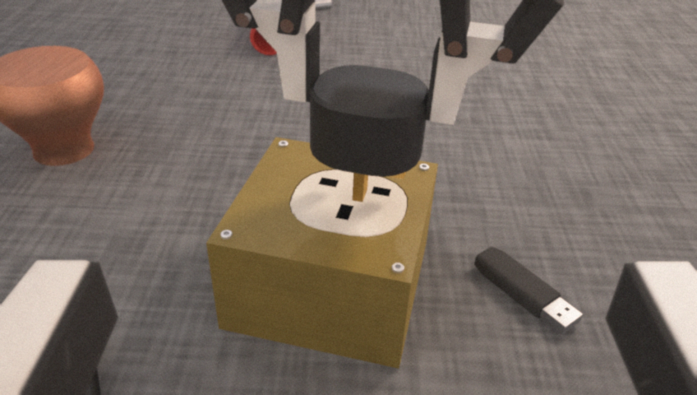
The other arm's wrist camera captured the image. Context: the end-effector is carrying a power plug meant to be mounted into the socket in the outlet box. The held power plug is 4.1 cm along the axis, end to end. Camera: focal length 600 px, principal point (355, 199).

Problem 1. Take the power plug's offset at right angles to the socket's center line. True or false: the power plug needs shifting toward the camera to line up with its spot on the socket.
False
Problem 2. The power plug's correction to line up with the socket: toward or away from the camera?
Away
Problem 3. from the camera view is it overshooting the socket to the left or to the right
to the right
